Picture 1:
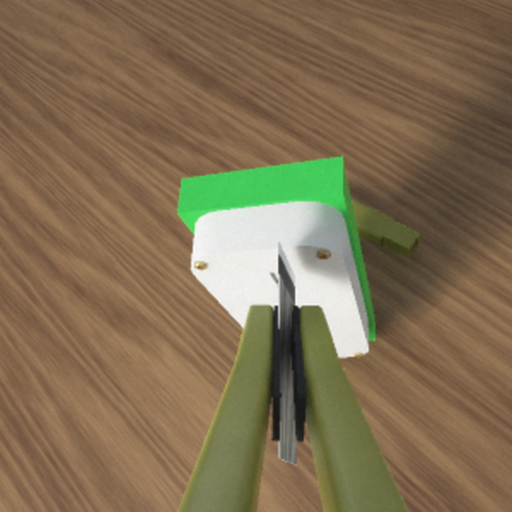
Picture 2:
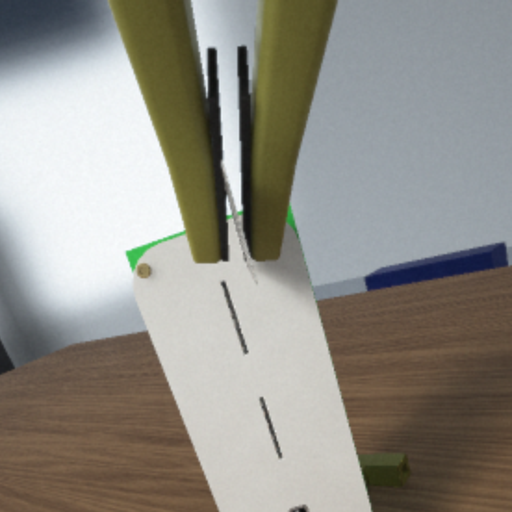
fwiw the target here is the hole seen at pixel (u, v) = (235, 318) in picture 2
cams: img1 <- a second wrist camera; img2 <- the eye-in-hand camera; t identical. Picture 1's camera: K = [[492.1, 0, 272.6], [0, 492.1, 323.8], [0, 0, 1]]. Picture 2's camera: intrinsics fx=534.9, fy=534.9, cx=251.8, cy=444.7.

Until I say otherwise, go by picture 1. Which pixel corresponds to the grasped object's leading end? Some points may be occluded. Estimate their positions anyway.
(287, 259)
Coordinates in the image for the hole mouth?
(280, 286)
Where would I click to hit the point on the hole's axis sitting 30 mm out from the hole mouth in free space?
(276, 370)
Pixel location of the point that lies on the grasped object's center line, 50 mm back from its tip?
(288, 430)
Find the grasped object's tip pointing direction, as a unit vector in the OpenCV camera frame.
[0.00, -0.94, 0.35]
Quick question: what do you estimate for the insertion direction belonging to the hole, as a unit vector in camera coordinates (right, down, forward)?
[0.04, -0.94, 0.34]
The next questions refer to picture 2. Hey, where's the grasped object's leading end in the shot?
(236, 226)
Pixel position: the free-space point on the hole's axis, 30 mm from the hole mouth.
(232, 338)
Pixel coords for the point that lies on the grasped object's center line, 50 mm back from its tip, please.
(239, 226)
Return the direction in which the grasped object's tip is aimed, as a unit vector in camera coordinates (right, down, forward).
[-0.04, -0.38, 0.93]
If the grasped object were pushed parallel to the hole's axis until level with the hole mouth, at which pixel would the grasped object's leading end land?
(236, 226)
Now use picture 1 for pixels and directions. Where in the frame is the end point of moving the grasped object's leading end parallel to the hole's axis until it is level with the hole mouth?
(287, 251)
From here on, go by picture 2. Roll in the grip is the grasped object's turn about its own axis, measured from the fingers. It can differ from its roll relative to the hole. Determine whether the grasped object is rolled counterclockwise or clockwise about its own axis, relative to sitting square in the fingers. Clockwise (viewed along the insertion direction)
Counterclockwise
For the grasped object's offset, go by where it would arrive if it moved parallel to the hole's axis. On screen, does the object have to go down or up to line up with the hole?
Down
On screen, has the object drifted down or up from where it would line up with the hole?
Up
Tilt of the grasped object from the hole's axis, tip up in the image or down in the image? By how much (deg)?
Down, 1 deg
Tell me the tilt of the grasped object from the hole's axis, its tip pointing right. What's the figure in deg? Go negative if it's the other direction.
-2
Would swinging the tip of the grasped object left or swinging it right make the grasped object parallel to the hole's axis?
Right
